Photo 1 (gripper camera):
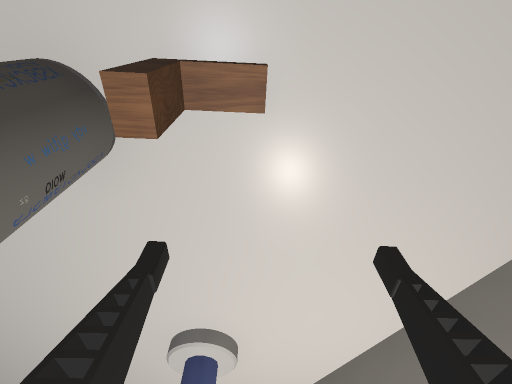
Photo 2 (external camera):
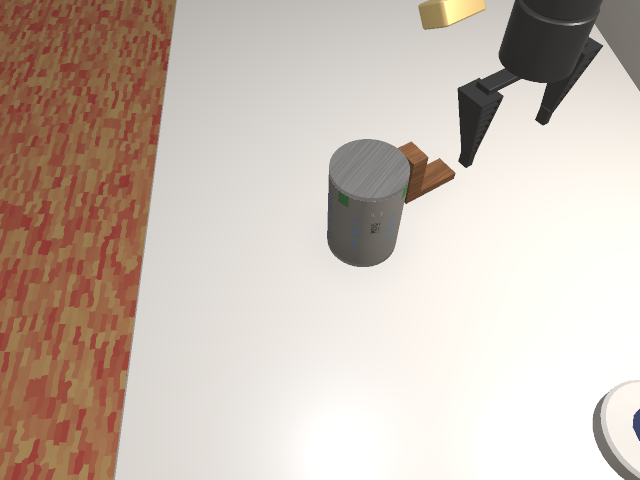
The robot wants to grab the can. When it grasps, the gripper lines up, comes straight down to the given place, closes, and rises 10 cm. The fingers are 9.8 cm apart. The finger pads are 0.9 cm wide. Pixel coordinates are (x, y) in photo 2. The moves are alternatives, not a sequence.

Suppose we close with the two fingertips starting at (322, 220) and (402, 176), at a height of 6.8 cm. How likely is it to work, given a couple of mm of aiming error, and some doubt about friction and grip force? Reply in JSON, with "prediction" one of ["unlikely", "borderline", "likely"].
{"prediction": "likely"}

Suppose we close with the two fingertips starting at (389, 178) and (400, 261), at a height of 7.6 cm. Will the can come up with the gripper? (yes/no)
no

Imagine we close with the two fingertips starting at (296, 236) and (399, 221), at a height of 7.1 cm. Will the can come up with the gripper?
No.

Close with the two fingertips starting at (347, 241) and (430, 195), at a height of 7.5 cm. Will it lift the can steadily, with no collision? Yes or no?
No

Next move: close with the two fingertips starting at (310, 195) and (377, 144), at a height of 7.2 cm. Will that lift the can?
No

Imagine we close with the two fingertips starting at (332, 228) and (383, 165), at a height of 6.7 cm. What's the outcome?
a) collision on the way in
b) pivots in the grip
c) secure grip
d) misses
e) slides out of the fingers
c

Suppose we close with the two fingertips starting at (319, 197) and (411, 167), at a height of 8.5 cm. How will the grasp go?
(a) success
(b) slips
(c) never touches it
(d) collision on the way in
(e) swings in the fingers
a

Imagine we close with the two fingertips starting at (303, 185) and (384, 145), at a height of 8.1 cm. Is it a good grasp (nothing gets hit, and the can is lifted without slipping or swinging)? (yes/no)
no

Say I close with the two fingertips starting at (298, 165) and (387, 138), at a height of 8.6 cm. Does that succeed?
No
